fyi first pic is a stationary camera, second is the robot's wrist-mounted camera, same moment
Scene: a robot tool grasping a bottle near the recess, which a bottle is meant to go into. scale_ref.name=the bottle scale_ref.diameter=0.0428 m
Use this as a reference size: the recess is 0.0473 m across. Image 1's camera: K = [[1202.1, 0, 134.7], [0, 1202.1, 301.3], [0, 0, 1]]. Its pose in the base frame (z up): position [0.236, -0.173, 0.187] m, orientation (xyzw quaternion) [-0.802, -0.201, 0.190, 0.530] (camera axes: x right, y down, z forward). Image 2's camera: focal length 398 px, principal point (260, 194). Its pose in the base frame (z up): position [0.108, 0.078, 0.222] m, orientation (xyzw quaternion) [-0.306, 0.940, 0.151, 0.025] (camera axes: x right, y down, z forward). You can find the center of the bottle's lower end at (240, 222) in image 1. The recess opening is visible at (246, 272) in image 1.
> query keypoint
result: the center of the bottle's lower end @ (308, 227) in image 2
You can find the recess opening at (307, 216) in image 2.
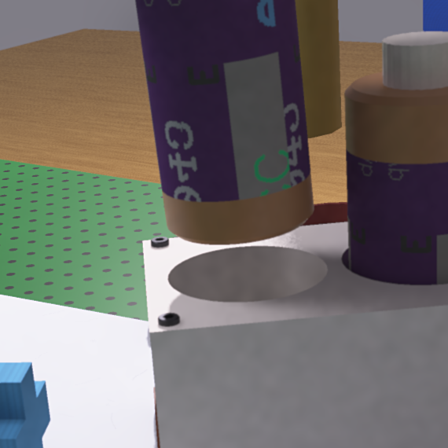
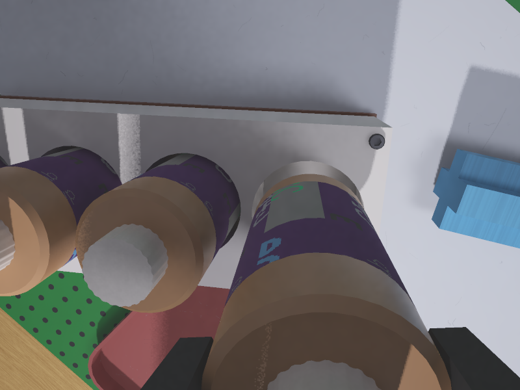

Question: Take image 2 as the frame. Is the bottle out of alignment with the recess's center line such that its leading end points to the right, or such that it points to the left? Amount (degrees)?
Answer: 3° left

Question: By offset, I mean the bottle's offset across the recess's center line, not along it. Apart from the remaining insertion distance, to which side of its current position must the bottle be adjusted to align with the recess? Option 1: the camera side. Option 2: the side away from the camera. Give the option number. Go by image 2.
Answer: 2
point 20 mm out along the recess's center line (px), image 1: (243, 207)
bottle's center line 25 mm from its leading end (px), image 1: (231, 138)
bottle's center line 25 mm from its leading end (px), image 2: (311, 254)
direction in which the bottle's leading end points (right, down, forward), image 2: [0.09, -0.27, 0.96]
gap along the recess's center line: 16.1 mm
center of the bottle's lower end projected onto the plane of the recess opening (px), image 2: (309, 214)
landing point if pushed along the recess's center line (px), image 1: (243, 273)
